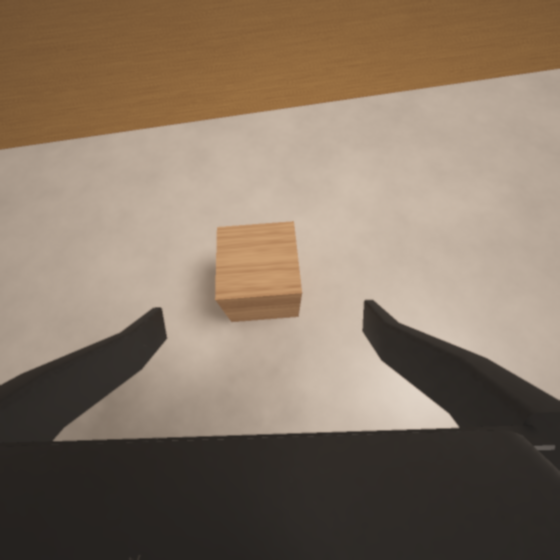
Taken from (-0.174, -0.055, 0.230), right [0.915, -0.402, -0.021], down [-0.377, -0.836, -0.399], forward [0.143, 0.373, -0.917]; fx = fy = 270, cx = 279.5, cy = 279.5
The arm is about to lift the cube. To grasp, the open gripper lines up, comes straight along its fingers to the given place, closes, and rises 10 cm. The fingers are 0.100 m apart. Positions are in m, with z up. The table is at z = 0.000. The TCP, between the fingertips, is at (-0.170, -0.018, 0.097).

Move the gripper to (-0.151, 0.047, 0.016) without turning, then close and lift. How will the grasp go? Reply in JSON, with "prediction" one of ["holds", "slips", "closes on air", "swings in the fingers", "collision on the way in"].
{"prediction": "holds"}

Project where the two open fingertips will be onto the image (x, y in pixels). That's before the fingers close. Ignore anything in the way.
(205, 272) and (319, 267)

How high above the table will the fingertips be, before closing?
0.016 m

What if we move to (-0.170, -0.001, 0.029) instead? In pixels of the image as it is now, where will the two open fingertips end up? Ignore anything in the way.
(196, 326) and (328, 321)

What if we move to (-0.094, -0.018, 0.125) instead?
(302, 240) and (526, 232)
